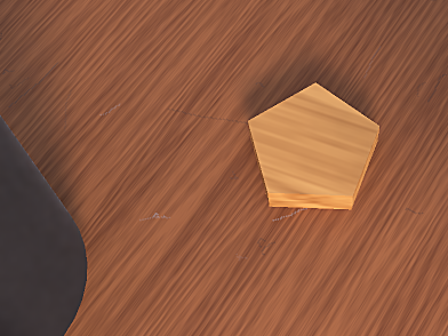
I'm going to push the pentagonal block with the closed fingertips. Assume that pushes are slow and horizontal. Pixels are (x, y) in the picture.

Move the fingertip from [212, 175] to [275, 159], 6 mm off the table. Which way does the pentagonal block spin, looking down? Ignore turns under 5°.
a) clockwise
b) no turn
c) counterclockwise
b
